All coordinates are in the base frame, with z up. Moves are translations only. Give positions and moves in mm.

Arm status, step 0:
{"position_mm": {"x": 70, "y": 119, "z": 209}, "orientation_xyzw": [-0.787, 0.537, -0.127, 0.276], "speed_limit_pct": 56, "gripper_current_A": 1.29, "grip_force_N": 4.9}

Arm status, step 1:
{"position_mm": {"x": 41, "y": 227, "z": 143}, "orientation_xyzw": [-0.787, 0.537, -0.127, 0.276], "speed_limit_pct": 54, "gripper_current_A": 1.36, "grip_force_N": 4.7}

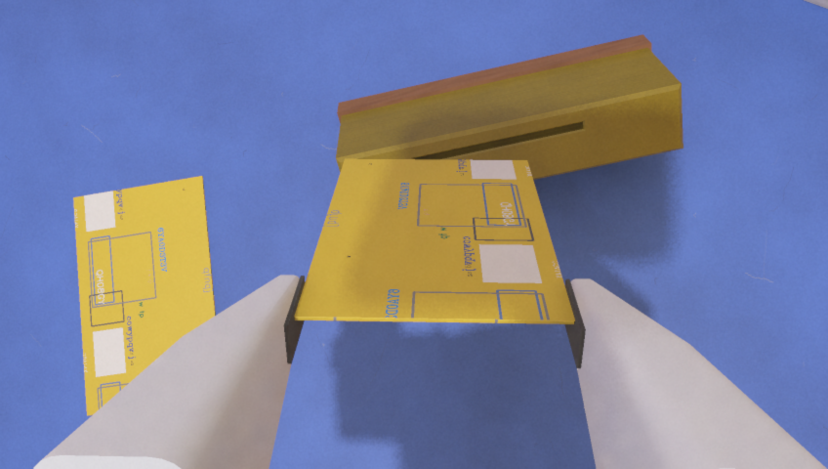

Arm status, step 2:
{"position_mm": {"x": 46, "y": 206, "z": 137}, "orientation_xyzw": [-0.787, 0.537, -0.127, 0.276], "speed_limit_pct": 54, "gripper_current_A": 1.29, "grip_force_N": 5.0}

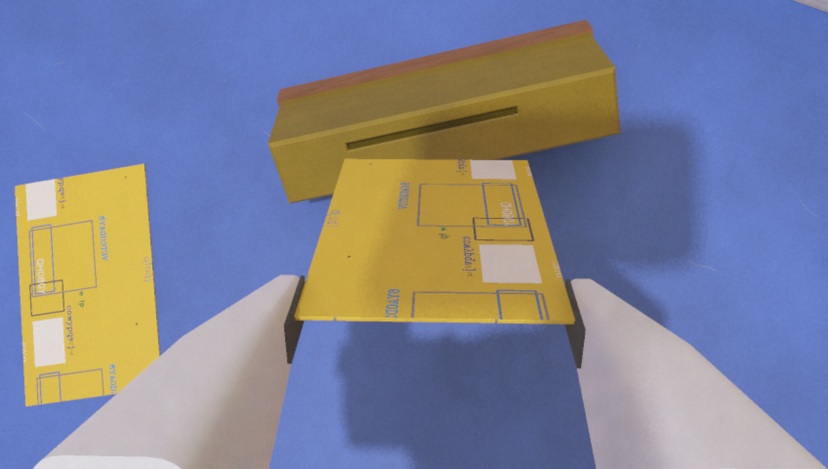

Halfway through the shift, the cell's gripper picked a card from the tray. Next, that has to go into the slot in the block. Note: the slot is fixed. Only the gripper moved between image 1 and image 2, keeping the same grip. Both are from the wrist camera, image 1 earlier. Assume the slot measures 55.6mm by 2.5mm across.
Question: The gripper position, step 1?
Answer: {"x": 41, "y": 227, "z": 143}
